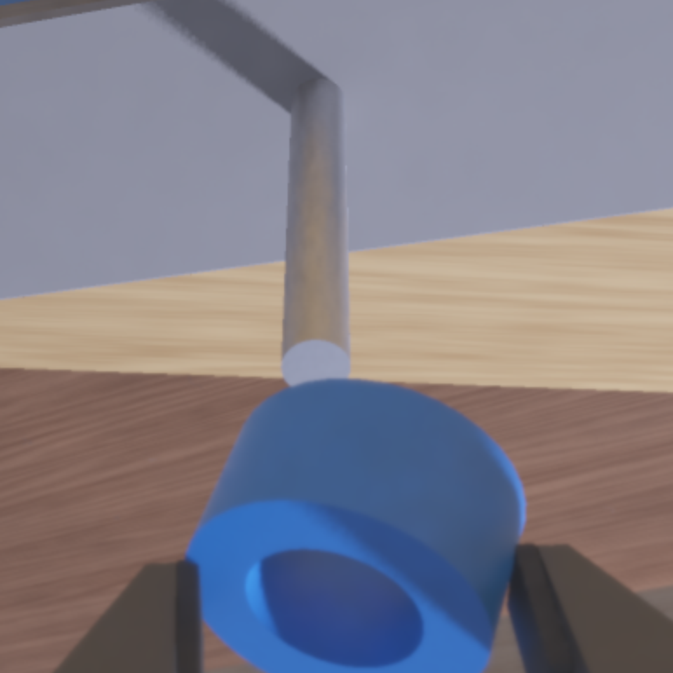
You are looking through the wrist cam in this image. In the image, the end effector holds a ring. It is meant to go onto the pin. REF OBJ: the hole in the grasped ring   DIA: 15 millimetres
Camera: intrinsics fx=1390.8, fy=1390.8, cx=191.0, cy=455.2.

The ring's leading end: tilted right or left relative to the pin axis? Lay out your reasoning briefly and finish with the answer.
Leading end at (377, 485)
10 mm back along its center line: (347, 571)
If it were straight, that would be at (380, 568)
The difference has a component of 33.3 px left
At about 12.12 px/mm, that's 33.3 / 12.12 = 2.7 mm
Its back end leans asin(2.7 / 10) = 16° that way, so its leading end points right
=> right
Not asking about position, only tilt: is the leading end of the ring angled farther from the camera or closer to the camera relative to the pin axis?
closer
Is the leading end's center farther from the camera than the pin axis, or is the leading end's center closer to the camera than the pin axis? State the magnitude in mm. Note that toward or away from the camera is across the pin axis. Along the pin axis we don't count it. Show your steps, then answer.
Leading end at (377, 485), pin at (315, 367)
Gap along the axis ≈ 28.2 mm
Pushed straight on, it lands at (369, 297)
Its miss has a component of 69.0 px closer to the camera
Scale that way ≈ 7.59 px/mm
Offset = 69.0 / 7.59 = 9.1 mm
=> 9.1 mm closer
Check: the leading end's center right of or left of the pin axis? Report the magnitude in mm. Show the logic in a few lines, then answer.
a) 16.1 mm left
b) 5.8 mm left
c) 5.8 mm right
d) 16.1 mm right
Leading end at (377, 485), pin at (315, 367)
Gap along the axis ≈ 28.2 mm
Pushed straight on, it lands at (369, 297)
Its miss has a component of 55.1 px right
Scale that way ≈ 9.54 px/mm
Offset = 55.1 / 9.54 = 5.8 mm
=> c
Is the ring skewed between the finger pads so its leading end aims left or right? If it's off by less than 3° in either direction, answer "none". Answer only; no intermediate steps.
right
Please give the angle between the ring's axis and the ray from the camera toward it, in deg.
49
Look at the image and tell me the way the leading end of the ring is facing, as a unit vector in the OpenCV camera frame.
[0.34, -0.70, 0.63]
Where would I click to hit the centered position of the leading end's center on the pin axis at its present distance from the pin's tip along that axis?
(314, 557)
